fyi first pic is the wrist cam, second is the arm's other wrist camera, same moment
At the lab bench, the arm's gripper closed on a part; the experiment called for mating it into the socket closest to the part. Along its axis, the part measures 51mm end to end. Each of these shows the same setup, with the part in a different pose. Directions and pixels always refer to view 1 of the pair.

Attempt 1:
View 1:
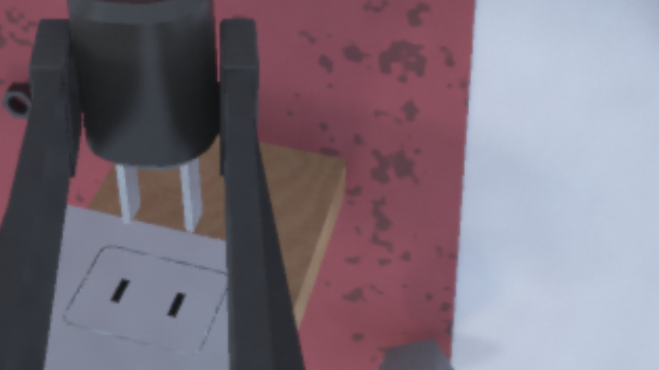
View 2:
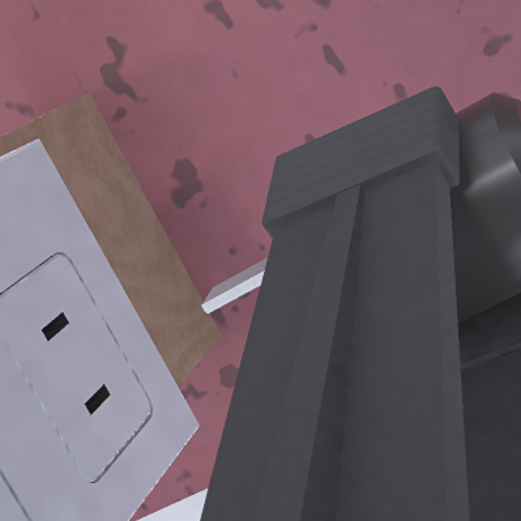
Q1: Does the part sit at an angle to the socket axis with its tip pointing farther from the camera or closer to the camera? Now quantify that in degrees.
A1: Closer, 6 degrees
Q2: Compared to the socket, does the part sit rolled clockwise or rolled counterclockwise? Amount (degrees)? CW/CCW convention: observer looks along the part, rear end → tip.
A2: Counterclockwise, 3 degrees
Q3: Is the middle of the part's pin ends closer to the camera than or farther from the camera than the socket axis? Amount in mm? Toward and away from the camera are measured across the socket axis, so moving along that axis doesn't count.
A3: Closer, 3 mm
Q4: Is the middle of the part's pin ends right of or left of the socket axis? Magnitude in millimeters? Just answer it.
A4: Right, 4 mm
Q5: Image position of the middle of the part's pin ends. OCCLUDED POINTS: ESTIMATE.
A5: [163, 219]
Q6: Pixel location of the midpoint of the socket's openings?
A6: [148, 297]

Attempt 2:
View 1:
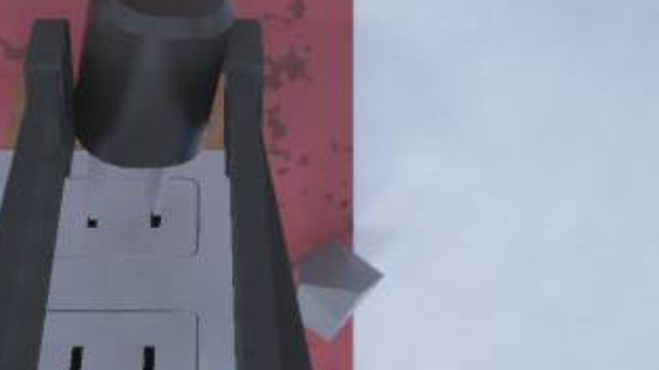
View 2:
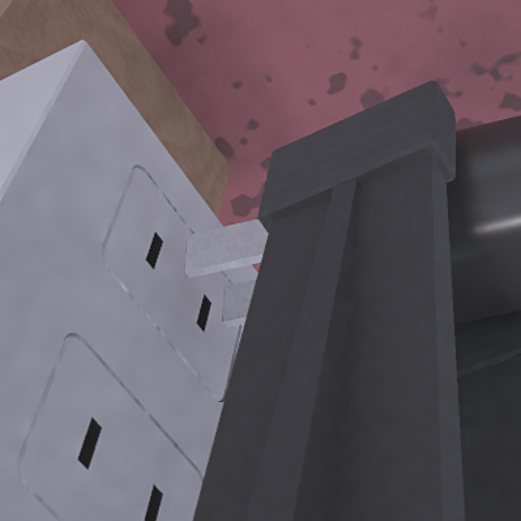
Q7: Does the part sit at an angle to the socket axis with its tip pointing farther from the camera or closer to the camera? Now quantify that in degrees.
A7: Farther, 2 degrees
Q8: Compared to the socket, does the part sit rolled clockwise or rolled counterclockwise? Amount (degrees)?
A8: Counterclockwise, 16 degrees
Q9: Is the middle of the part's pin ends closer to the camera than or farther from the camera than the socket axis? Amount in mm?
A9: Closer, 3 mm
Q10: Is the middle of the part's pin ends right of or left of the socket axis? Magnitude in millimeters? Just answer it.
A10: 0 mm
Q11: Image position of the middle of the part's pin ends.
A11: [121, 207]
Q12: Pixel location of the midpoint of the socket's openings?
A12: [124, 216]
